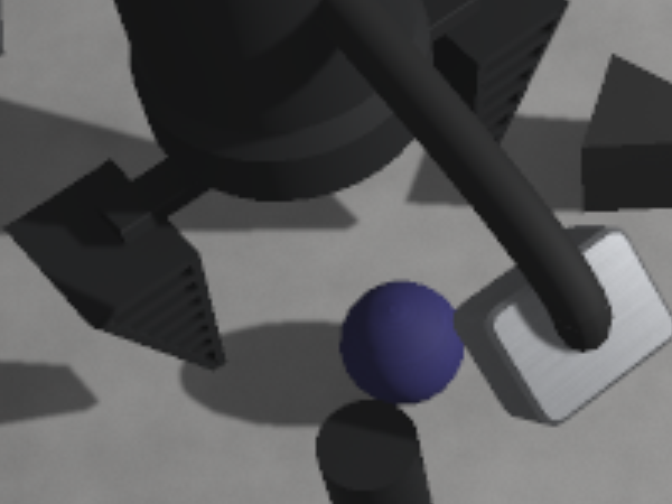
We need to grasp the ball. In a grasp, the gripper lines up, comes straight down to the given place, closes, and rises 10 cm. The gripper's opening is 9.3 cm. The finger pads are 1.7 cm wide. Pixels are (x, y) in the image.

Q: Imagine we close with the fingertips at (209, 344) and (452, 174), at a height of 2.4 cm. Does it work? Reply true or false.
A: false
